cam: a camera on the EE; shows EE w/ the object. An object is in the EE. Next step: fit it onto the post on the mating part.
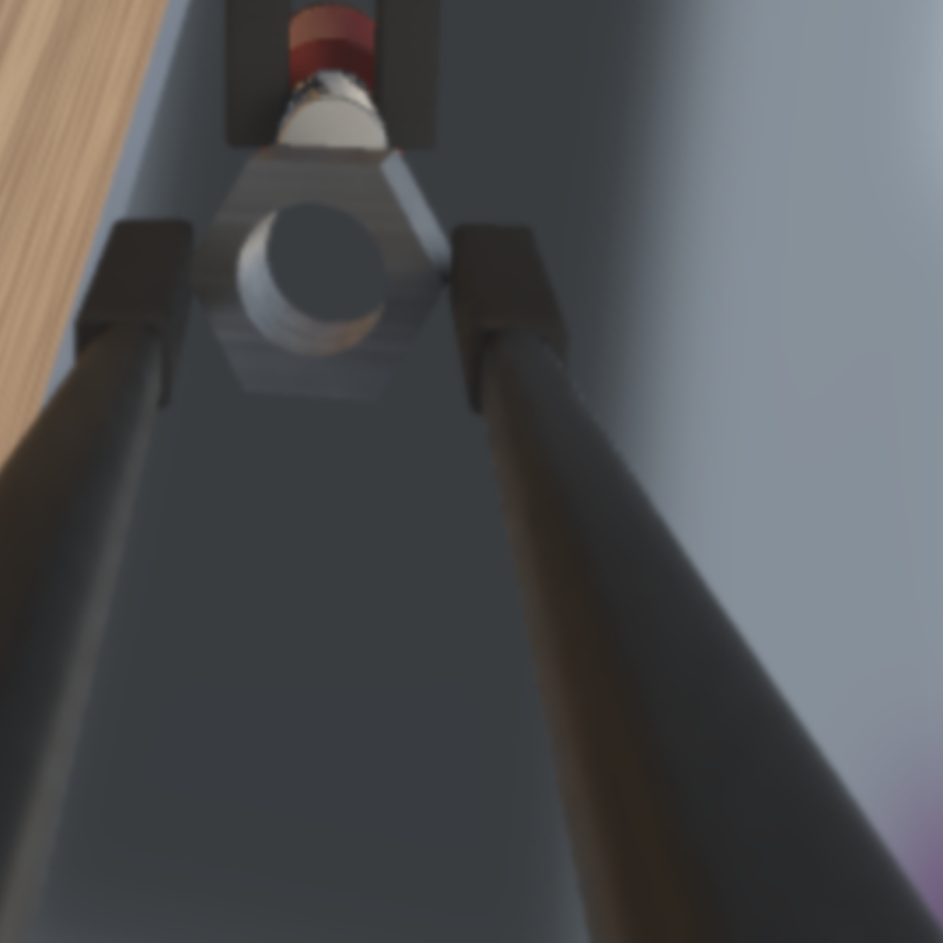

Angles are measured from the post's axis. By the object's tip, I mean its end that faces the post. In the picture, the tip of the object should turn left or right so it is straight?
left

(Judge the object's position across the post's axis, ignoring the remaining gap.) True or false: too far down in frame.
True

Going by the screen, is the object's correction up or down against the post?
The correction is up on the screen.
